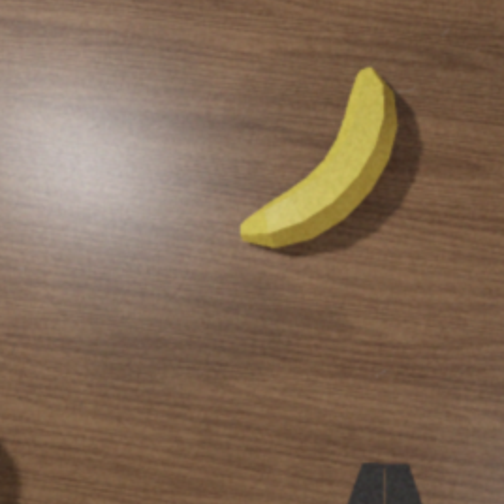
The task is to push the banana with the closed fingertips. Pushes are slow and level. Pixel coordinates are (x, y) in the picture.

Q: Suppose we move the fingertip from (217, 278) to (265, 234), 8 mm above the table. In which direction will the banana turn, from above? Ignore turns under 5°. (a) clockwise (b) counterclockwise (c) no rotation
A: c
